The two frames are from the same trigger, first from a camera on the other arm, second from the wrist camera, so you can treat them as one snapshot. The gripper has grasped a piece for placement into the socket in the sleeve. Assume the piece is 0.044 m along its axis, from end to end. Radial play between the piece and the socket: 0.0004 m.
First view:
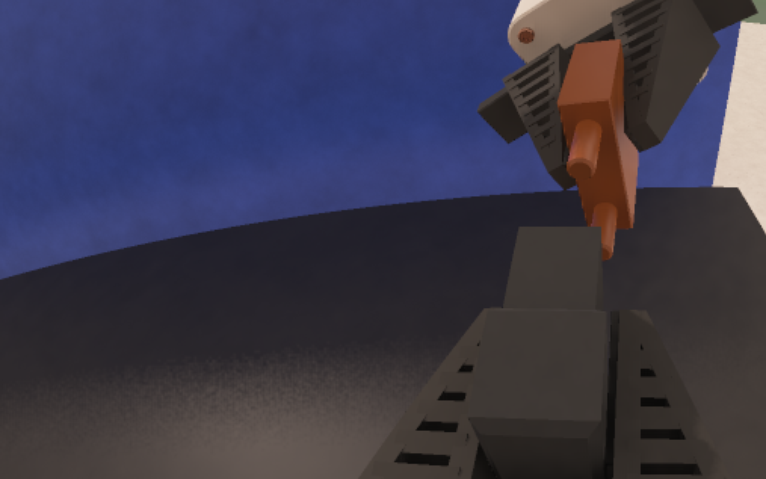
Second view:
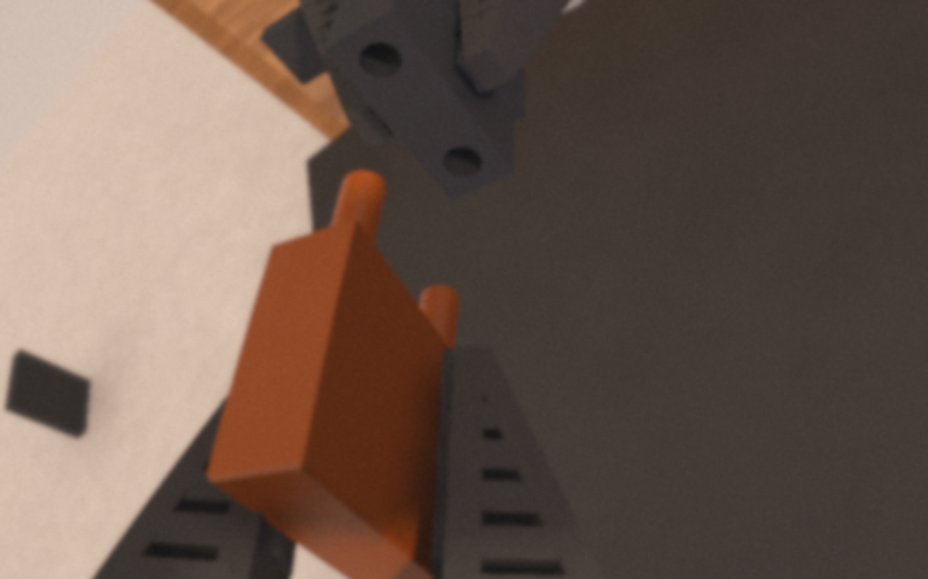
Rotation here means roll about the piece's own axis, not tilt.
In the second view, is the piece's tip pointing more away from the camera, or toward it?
away
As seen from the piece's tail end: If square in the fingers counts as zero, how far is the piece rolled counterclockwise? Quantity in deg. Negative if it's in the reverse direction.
25
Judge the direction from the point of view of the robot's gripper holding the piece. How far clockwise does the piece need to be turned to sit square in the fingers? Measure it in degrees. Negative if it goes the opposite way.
25
